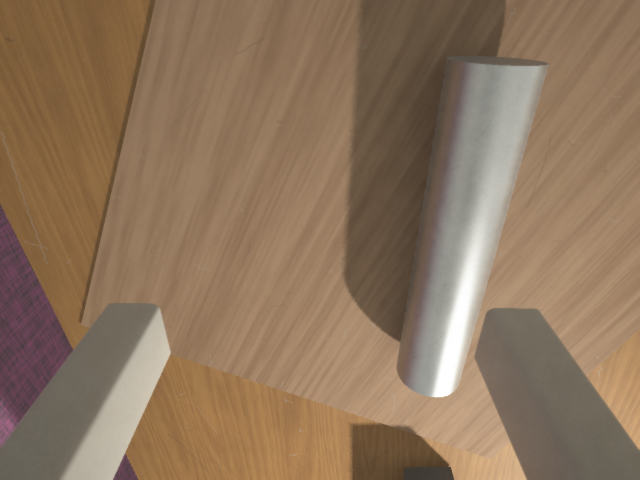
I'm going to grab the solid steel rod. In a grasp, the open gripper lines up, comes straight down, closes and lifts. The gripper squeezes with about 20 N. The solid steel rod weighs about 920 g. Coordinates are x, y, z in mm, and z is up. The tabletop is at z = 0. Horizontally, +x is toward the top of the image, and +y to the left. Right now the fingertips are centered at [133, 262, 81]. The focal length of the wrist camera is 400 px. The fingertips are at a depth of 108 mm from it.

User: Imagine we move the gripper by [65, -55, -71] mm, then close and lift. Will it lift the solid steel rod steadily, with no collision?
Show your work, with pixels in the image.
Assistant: Open fingertips: [362, 44] and [608, 46]
Their height above the table: 10 mm
Way in: clear.
The fingers overlap it by 22 mm from their tips.
Width at the pads: 31 mm
Once gripped, the pads press on it head-on.
Weight: about 920 g
Center of mass: [454, 249], 73 mm horizontally from the middle of where it's gripped
That's more twist than the pads can resist.
Answer: No.

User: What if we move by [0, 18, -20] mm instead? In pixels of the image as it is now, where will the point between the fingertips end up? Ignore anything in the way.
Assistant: [266, 286]

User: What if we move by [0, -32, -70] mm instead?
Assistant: [398, 216]

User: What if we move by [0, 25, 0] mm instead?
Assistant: [229, 329]

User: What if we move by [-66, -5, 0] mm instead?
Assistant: [335, 472]

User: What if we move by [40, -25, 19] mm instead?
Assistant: [462, 237]

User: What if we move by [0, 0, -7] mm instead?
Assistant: [322, 313]

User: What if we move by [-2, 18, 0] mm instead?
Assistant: [255, 334]
